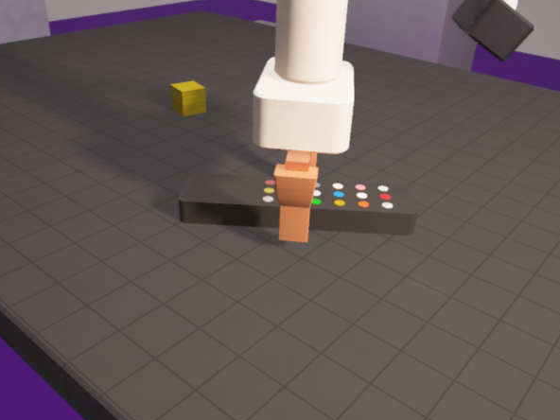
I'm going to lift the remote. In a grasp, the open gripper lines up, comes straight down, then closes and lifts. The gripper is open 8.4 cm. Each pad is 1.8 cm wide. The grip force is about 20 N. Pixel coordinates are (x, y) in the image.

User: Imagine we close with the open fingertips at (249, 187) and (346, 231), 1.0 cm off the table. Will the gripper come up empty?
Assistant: Yes.
